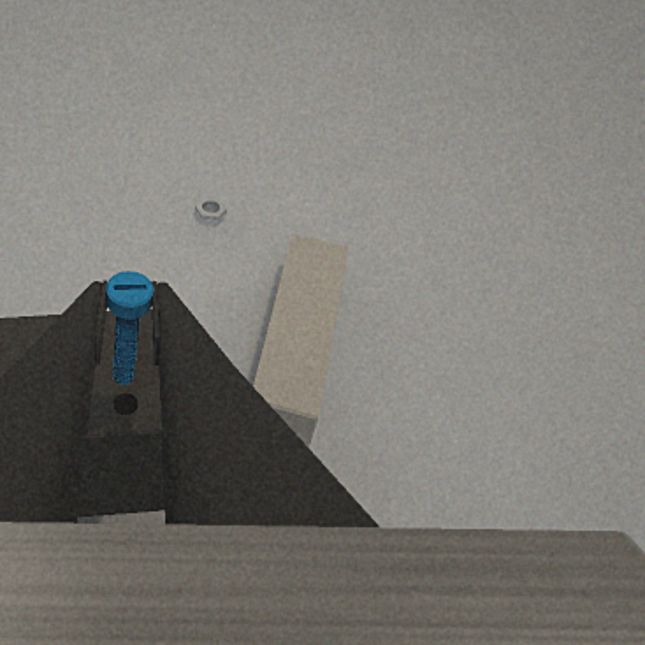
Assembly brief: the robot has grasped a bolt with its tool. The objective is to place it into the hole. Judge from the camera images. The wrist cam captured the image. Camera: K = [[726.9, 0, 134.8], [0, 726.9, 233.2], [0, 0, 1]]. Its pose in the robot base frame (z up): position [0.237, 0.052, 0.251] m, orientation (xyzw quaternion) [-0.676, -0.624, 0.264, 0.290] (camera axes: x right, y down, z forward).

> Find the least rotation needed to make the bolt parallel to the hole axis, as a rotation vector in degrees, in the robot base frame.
[3, -1, 0]
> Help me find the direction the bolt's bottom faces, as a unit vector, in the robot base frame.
[-0.02, -0.05, -1.00]
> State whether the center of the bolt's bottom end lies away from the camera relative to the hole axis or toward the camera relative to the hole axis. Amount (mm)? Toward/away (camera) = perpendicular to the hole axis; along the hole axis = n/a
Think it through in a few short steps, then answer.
Bottom at [123, 376], hole at [125, 403]
Gap along the axis ≈ 15.8 mm
Pushed straight in, it lands at [123, 408]
Its miss has a component of 4.5 px toward the camera
Scale that way ≈ 2.97 px/mm
Offset = 4.5 / 2.97 = 1.5 mm
Answer: 1.5 mm toward
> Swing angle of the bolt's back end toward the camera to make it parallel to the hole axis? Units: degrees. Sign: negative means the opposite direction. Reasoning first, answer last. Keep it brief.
If it were straight, the bolt would be seen about 35° from end-on
It's seen about 34° from end-on
Its back end leans 35 - 34 = 1° toward the camera, so its bottom points away from the camera
Answer: -1
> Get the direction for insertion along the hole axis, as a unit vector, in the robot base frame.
[0.00, 0.00, -1.00]
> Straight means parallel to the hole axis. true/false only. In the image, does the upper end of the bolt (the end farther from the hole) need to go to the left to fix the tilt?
true
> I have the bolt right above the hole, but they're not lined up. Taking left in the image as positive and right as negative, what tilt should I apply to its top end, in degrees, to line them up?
3°
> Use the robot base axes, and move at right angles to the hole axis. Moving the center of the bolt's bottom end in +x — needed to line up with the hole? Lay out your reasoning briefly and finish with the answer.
Move right ≈ 0.5 mm, along [0.06, 1.00, 0.00]
Move away from the camera ≈ 1.5 mm, along [-1.00, 0.06, 0.00]
x: 0.5 × 0.06 + 1.5 × -1.0 = -1.5 mm
Answer: No
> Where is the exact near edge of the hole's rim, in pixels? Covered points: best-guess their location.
[125, 414]
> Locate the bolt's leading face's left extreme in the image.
[112, 376]
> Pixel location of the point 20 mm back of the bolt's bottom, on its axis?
[126, 332]
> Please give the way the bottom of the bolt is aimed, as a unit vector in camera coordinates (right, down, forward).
[-0.05, 0.71, 0.71]
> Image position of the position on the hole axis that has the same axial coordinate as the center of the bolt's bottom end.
[125, 371]
